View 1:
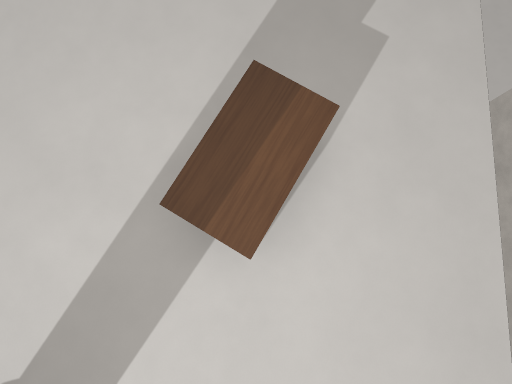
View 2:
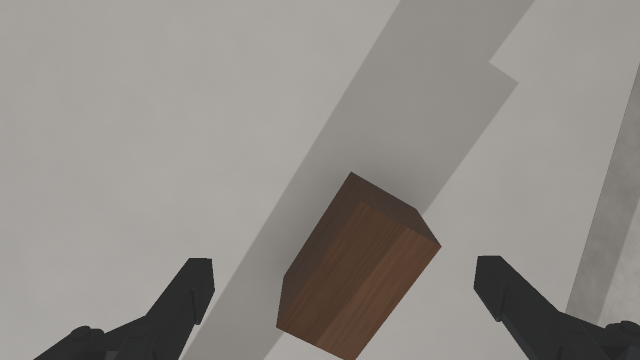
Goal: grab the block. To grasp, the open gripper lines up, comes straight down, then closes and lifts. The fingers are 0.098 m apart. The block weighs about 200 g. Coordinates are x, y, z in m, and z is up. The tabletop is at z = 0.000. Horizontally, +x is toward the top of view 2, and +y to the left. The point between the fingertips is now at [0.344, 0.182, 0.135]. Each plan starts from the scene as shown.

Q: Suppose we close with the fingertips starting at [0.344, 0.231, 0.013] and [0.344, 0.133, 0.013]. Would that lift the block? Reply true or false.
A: false

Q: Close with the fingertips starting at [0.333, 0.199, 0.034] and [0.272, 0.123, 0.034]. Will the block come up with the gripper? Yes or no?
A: Yes

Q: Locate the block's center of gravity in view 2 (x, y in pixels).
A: [351, 263]

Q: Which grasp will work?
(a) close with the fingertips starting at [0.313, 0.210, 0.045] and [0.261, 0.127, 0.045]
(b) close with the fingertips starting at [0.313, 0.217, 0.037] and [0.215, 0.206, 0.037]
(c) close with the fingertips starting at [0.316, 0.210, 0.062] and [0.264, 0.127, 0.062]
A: (a)

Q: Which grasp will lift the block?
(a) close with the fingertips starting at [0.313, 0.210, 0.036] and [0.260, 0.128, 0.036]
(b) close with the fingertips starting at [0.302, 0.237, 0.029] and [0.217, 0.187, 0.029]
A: (a)

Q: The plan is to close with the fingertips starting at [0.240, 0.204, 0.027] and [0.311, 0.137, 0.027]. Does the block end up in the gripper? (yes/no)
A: no

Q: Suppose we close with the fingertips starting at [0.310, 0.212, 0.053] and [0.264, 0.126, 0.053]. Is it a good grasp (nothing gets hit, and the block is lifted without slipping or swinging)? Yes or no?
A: Yes

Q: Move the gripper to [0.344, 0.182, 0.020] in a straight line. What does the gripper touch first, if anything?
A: Nothing

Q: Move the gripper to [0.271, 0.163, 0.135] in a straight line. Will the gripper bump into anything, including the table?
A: No.

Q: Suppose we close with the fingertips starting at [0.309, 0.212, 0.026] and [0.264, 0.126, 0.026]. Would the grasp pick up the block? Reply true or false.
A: true

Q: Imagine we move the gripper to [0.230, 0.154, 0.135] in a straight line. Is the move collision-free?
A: Yes

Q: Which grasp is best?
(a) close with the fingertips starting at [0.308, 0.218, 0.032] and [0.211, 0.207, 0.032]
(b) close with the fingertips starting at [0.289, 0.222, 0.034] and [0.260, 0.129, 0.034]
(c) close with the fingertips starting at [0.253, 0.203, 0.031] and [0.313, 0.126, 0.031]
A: (b)
